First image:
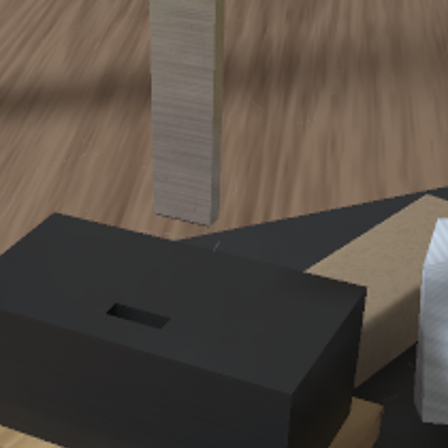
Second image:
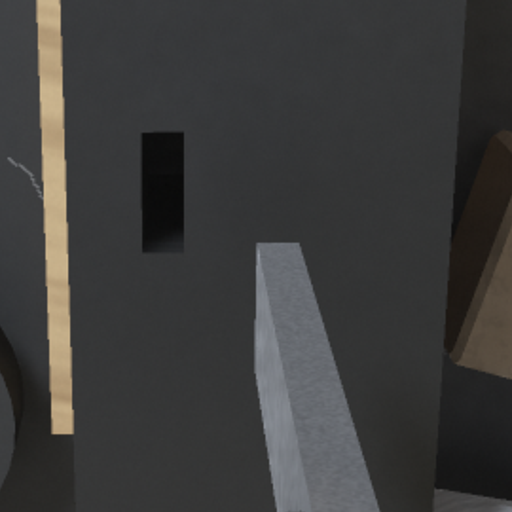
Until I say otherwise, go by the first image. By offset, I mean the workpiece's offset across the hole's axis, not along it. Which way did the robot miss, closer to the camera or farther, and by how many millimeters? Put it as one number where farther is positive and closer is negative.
+7.6 mm
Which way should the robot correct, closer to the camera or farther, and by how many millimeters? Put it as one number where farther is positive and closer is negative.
-7.6 mm
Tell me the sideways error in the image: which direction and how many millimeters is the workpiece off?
Right, 12.0 mm
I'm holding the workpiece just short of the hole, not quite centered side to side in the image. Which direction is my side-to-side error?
Rightward.
